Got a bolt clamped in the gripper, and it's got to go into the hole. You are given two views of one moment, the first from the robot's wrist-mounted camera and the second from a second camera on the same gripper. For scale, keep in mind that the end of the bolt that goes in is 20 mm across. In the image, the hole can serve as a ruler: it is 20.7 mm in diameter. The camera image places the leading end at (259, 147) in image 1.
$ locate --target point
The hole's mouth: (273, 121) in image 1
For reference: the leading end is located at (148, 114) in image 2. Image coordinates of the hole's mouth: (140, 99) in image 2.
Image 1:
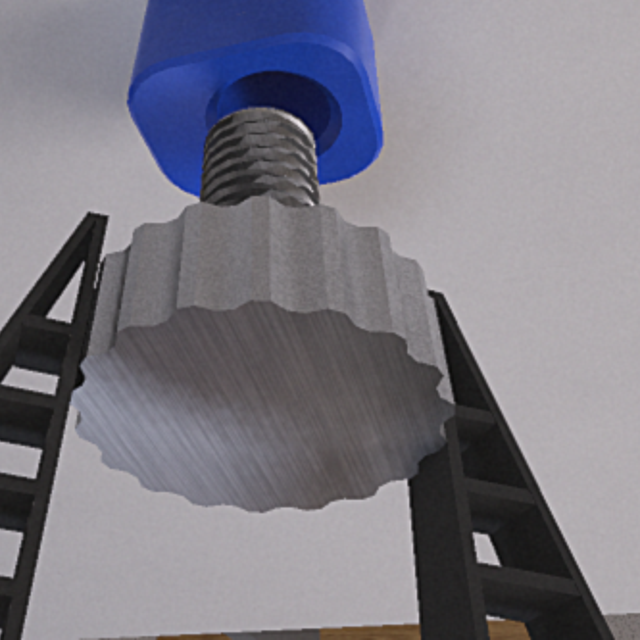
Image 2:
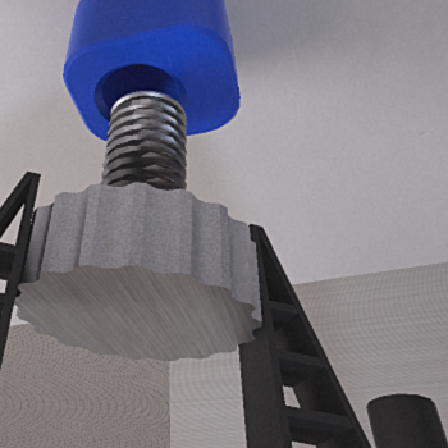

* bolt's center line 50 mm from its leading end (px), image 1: (258, 403)
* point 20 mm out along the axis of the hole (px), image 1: (270, 207)
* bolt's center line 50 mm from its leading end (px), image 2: (134, 306)
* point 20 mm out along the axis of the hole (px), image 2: (137, 155)
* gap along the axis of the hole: 6 mm
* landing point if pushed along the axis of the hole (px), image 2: (148, 98)
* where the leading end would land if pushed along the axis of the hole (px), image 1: (260, 122)

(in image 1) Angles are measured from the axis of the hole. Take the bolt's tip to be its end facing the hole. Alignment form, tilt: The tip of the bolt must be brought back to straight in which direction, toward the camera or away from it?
The tip must be brought back 5° toward the camera.

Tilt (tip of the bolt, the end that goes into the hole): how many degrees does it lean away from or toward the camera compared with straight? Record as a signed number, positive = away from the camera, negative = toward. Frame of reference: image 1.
5°

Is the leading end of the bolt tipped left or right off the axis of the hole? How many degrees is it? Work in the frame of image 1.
left, 2°

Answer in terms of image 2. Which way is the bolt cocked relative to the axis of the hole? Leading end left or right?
right

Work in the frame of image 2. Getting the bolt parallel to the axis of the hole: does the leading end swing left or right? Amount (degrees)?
left, 2°
